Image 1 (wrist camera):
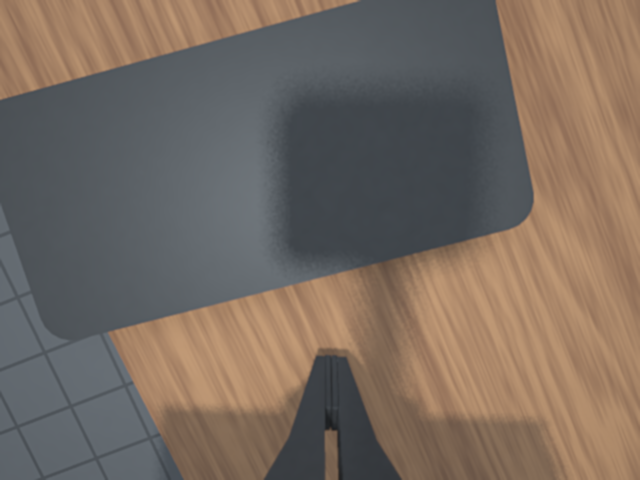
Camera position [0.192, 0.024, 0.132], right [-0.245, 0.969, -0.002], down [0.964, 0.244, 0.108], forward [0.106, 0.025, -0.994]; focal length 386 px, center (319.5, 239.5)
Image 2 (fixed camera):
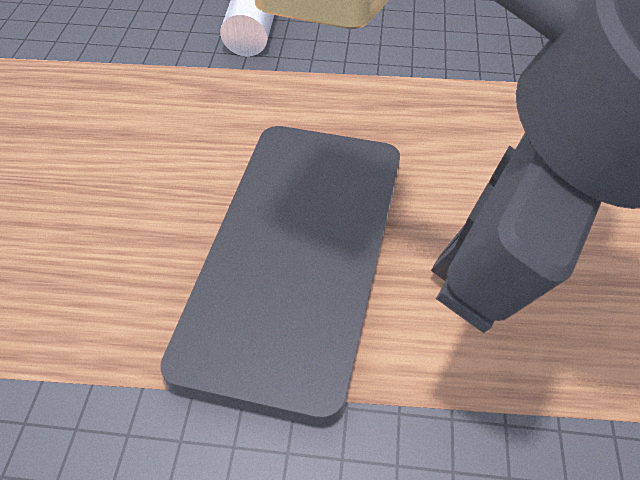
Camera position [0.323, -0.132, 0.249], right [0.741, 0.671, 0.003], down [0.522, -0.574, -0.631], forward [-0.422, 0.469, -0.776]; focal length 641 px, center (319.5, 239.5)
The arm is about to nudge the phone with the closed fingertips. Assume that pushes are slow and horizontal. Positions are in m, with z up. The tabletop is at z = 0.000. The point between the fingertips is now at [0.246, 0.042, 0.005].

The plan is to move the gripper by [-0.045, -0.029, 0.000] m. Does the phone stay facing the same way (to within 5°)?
Yes

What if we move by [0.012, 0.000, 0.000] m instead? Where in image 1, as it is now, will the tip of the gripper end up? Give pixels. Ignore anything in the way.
[322, 396]

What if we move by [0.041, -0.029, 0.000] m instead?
[221, 453]

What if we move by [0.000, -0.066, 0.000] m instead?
[142, 319]
